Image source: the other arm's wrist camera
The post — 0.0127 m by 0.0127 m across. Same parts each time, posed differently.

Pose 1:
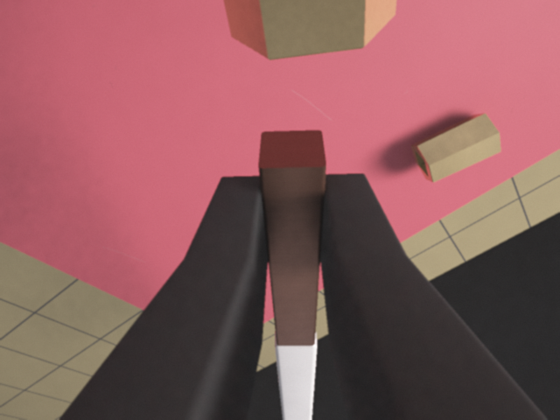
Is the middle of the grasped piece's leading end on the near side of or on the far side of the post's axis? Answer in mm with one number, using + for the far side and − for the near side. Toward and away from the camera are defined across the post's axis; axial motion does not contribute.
3.2

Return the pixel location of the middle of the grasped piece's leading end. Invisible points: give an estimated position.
(311, 27)

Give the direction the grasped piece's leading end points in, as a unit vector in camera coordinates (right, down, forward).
[0.13, 0.71, 0.69]

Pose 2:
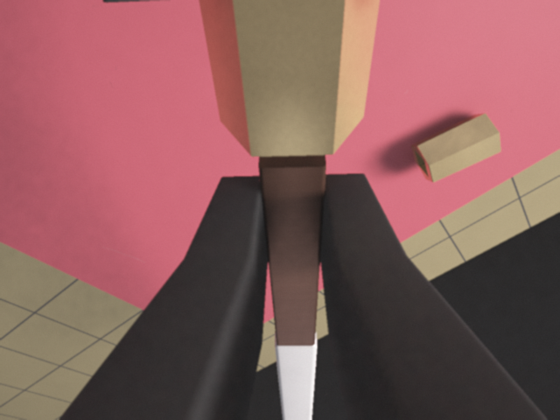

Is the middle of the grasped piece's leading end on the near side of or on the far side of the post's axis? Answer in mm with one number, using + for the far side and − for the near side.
0.0

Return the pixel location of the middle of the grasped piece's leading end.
(291, 120)

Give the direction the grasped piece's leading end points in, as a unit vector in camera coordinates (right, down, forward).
[0.04, 0.72, 0.70]
